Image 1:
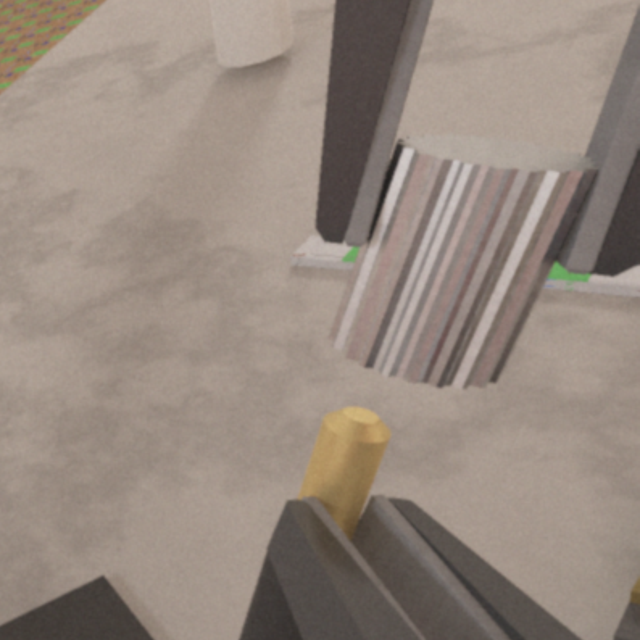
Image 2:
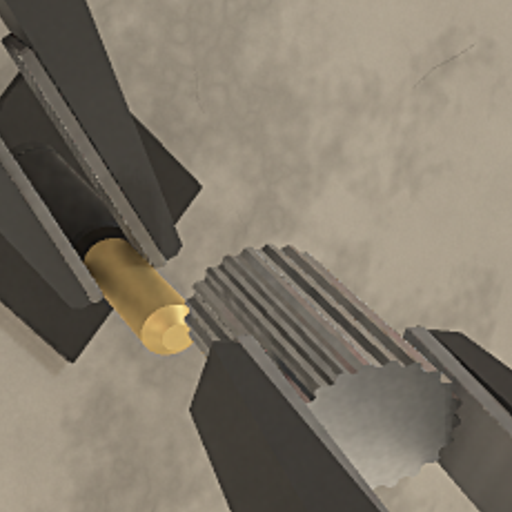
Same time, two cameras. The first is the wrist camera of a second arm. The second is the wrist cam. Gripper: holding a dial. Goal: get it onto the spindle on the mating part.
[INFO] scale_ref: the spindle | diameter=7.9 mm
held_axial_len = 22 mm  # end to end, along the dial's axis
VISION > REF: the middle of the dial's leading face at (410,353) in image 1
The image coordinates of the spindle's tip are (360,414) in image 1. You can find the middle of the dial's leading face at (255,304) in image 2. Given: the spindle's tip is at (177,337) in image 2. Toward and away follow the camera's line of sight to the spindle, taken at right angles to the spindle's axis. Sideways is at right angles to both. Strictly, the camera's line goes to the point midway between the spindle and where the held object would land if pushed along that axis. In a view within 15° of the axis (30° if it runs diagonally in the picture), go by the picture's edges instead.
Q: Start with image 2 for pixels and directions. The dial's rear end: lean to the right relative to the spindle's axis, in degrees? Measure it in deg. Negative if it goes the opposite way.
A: -2.6

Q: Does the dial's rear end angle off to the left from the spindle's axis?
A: Yes

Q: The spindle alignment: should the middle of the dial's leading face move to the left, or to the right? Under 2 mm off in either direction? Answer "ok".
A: Left

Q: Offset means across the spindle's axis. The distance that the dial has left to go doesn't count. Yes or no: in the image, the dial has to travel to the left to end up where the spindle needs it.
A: Yes

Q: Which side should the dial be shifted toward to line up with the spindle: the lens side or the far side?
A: the far side

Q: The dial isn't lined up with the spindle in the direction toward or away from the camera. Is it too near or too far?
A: Too near
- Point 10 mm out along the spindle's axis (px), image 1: (383,349)
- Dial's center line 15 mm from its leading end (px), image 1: (464,223)
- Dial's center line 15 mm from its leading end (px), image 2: (330,383)
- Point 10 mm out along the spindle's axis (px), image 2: (216,380)
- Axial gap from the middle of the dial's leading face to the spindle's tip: 16.6 mm
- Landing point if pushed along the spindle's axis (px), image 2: (185,238)
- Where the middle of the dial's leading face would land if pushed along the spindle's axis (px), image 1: (365,474)
